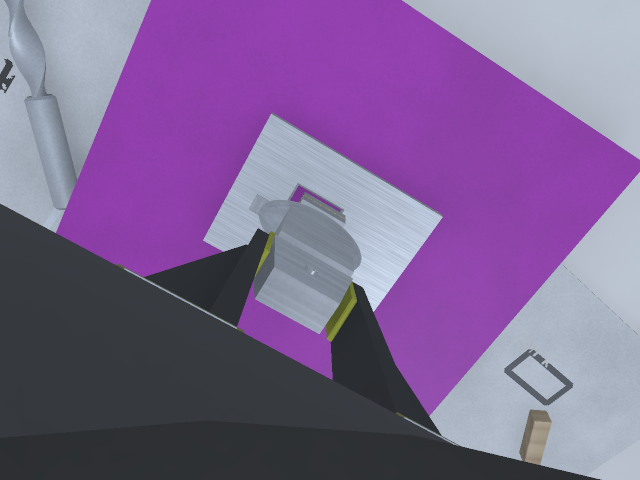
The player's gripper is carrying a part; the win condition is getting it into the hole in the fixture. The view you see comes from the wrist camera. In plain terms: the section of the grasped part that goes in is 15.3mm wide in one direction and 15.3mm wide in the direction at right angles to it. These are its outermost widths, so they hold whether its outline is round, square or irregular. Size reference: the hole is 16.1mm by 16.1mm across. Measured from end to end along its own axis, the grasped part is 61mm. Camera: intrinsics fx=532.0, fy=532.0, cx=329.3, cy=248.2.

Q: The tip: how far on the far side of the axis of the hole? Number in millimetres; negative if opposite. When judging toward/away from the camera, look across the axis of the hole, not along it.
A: 0.7
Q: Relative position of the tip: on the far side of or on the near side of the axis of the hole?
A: Far side
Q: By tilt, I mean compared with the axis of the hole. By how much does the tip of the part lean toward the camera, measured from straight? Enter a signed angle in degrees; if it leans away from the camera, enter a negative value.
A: -4°
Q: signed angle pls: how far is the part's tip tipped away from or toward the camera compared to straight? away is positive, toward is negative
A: +4°
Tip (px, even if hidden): [313, 222]
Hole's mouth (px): [307, 218]
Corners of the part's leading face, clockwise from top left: [305, 192], [344, 215], [321, 250], [283, 229]
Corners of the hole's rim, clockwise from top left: [298, 185], [341, 210], [316, 249], [274, 225]
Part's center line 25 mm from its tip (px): [308, 247]
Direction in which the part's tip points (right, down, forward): [0.03, -0.33, 0.94]
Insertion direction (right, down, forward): [0.05, -0.39, 0.92]
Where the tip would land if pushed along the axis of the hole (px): [313, 221]
